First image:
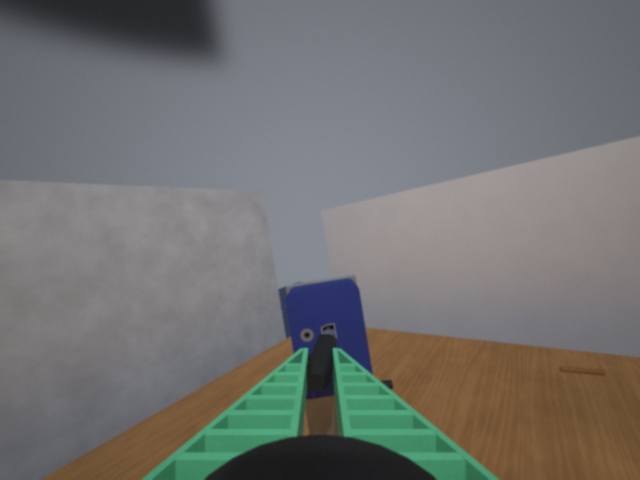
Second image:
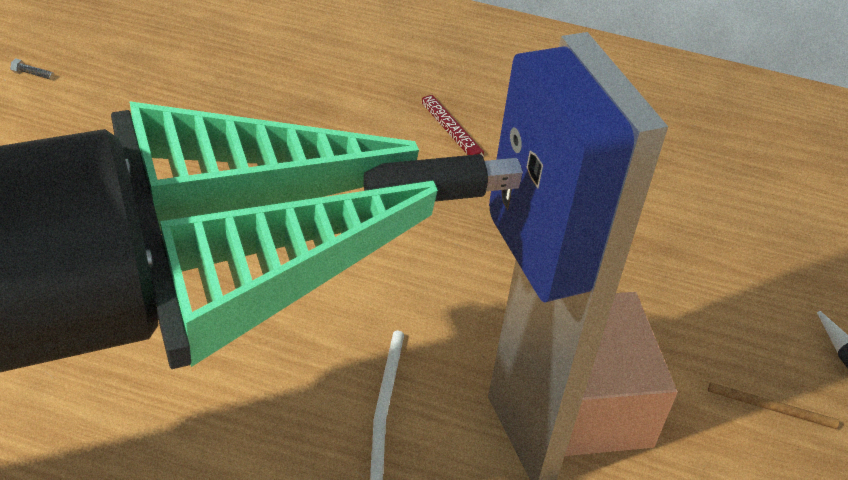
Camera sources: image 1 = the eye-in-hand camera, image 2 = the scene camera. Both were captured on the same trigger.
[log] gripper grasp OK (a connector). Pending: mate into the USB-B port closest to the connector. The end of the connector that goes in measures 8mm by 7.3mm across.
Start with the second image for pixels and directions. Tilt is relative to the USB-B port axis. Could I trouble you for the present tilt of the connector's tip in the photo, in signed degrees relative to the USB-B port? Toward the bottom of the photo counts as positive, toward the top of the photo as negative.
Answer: +5°
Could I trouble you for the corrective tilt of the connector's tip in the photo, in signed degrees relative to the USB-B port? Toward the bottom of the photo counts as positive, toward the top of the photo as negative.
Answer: -5°
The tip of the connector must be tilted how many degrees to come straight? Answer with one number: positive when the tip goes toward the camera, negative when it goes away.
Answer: -8°
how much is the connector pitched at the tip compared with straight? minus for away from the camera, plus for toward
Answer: +8°
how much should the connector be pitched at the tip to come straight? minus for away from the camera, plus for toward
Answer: -8°
